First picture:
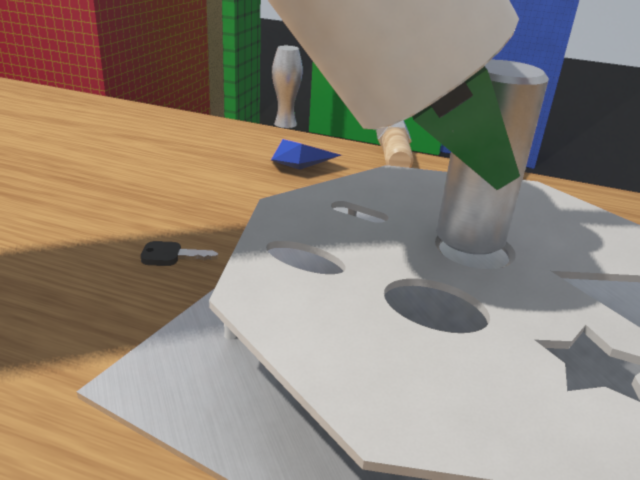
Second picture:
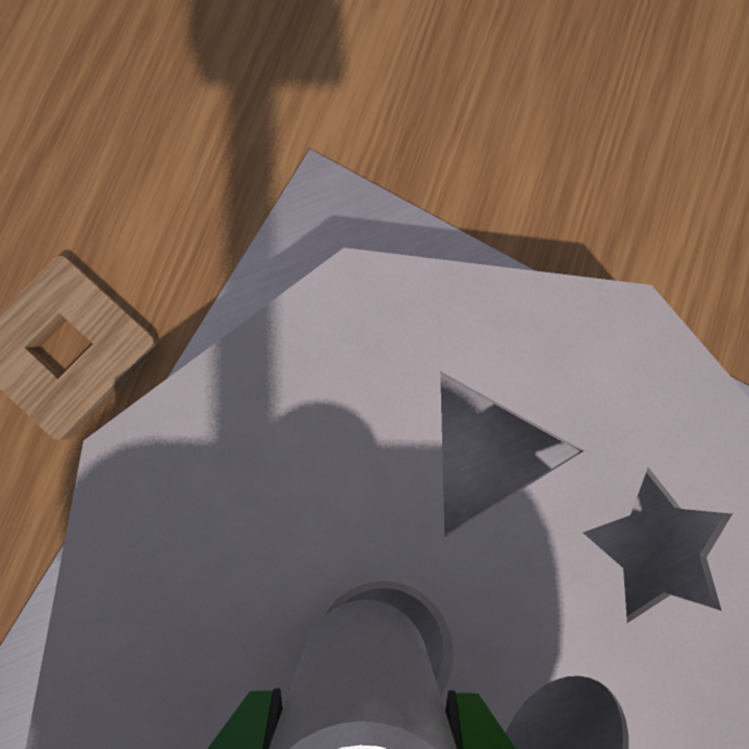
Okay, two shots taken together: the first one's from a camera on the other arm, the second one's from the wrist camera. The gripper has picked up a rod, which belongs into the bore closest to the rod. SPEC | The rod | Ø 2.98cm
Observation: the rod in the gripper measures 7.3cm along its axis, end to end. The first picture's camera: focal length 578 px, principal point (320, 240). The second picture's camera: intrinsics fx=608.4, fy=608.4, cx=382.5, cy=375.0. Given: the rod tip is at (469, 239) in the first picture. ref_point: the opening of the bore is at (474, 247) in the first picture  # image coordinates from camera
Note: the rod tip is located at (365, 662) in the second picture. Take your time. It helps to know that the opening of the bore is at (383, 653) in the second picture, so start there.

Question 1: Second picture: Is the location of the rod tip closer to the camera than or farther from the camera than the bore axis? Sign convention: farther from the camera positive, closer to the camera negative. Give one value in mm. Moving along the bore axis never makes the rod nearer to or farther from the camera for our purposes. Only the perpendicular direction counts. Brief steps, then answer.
The second picture: tip at (365, 662), bore at (383, 653)
The first picture: tip at (469, 239), bore at (474, 247)
Let g be the gap along the axis, d the offset away from the second picture's camera, and s the offset to the right in the second picture
s ≈ -4.4 mm
In the second picture it looks 1.6 mm out along the axis: 0.28 g + 0.96 d + 0.05 s = 1.6
In the first picture it looks 3.1 mm out along the axis: 0.88 g - 0.17 d - 0.45 s = 3.1
Solving: g = 1.6 mm, d = 1.4 mm
=> +1.4
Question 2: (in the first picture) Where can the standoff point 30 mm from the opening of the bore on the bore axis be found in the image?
(489, 183)
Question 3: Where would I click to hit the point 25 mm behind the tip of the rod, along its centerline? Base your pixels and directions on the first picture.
(481, 186)
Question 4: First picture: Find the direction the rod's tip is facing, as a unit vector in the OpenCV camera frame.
[-0.06, 0.86, 0.50]
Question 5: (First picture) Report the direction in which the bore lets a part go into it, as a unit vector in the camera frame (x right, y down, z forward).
[-0.06, 0.86, 0.50]
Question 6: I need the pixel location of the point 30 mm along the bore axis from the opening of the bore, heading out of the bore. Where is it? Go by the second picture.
(386, 701)
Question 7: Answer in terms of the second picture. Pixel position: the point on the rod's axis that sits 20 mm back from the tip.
(364, 694)
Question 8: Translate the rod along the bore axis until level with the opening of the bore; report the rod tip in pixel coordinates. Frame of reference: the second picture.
(365, 660)
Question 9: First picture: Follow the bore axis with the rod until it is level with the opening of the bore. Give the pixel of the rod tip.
(469, 242)
